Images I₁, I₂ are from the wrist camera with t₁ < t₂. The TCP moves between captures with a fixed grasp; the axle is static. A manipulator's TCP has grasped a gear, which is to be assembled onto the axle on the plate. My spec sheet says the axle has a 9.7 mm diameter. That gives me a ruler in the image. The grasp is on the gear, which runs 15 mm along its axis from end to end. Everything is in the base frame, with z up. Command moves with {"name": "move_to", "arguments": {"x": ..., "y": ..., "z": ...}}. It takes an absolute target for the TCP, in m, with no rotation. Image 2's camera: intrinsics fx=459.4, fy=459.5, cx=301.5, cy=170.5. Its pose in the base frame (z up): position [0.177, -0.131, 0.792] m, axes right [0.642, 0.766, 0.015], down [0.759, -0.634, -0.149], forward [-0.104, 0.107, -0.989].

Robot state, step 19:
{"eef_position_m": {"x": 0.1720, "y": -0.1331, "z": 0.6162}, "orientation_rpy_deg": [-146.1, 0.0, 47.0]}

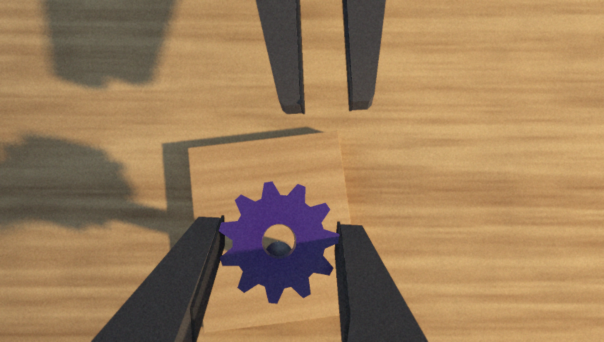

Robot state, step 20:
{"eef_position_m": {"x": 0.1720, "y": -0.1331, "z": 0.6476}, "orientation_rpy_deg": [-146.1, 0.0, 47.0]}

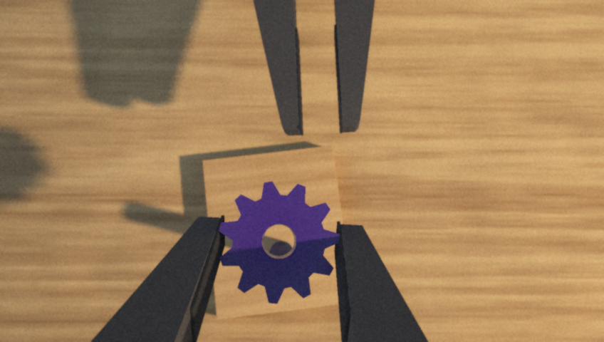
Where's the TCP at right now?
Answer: {"x": 0.1720, "y": -0.1331, "z": 0.6476}
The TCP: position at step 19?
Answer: {"x": 0.1720, "y": -0.1331, "z": 0.6162}
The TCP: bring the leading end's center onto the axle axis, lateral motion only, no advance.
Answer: {"name": "move_to", "arguments": {"x": 0.1759, "y": -0.1366, "z": 0.6476}}
